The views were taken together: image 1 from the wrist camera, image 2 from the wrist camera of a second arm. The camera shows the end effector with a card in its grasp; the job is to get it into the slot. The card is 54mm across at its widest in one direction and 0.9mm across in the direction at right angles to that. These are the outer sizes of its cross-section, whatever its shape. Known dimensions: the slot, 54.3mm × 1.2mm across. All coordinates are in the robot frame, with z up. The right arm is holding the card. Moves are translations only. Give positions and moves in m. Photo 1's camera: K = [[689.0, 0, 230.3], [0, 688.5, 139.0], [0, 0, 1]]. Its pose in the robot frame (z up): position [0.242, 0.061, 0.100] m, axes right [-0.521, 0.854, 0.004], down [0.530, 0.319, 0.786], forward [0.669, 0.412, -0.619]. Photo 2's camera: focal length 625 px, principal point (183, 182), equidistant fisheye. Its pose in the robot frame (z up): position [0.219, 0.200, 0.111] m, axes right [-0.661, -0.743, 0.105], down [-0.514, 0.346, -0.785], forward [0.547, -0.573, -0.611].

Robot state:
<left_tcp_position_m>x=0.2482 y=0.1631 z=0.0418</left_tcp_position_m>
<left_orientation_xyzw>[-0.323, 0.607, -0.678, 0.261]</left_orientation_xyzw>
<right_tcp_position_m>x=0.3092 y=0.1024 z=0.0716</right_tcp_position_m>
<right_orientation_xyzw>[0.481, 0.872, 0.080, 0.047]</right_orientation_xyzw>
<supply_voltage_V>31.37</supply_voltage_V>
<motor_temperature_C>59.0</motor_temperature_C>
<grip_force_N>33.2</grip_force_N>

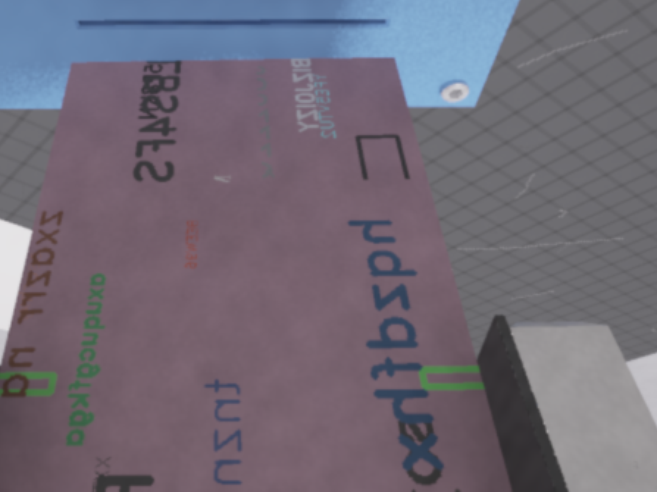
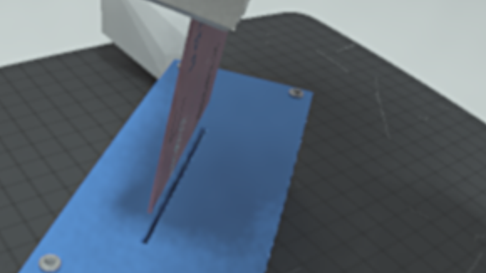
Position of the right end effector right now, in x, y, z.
x=0.3092 y=0.1024 z=0.0716
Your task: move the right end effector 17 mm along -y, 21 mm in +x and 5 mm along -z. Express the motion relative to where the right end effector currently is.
x=0.0210 y=-0.0170 z=-0.0050
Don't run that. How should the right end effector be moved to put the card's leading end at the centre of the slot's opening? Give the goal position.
x=0.3093 y=0.1025 z=0.0624
